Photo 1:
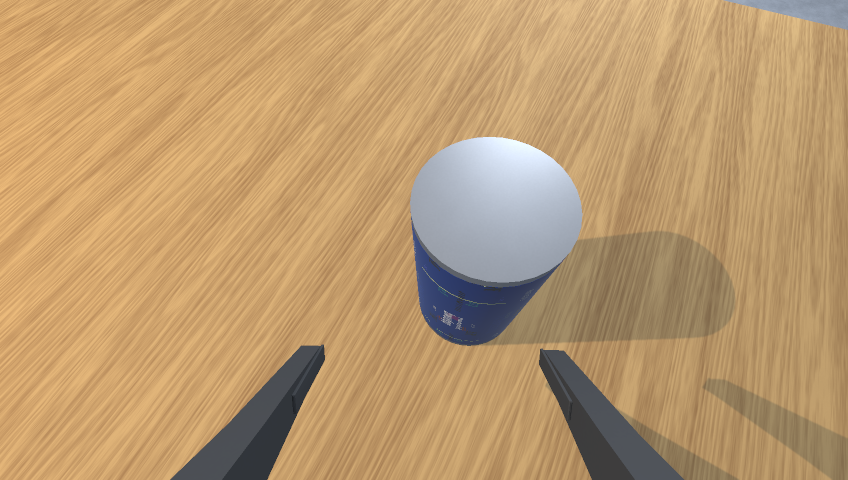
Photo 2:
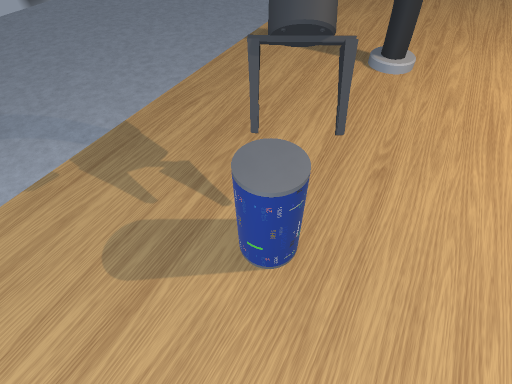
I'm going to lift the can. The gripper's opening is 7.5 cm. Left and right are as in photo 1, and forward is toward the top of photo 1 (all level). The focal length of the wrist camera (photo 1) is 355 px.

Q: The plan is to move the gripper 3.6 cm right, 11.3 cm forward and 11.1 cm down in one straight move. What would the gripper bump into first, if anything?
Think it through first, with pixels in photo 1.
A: Path of the gripper's tip: [431, 354] to [476, 223]
Height above the table: 11.0 cm to -0.1 cm
After 4.2 cm, a finger hits the can at [534, 293].
Answer: The can
